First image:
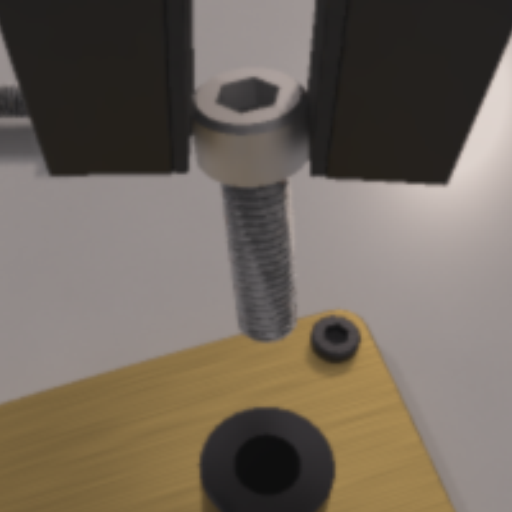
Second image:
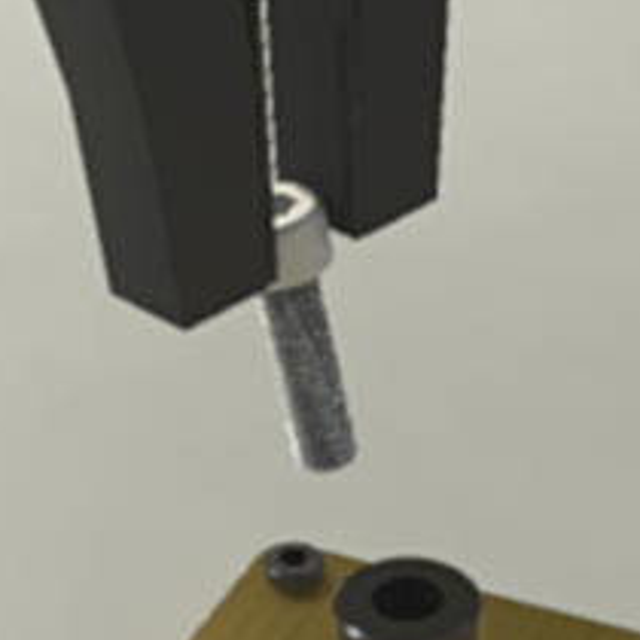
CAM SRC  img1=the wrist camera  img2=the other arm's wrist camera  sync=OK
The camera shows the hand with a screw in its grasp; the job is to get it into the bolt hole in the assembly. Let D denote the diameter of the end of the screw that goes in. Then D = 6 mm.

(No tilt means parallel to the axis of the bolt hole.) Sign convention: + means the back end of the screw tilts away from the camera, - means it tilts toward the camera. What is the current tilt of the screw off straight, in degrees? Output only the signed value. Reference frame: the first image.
+7.3

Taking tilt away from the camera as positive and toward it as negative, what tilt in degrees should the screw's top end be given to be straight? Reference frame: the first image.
-7.3°

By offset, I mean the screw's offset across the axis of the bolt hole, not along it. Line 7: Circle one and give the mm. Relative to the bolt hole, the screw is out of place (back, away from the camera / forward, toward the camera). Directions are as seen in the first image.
Back, away from the camera, 9.6 mm

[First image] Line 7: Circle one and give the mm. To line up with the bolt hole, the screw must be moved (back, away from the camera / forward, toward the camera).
Forward, toward the camera, 9.6 mm

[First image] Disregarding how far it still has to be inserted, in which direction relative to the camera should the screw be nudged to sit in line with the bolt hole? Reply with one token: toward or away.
toward

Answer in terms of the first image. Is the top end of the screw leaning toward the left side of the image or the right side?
Left side

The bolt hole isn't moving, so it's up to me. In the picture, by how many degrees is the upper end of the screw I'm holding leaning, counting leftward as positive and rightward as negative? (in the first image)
6.2°

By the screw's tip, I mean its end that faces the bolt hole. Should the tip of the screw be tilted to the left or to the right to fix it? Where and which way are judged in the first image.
The tip should be tilted to the left.

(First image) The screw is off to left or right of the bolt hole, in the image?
Left

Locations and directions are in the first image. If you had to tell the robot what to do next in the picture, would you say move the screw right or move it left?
I'd say move it right.
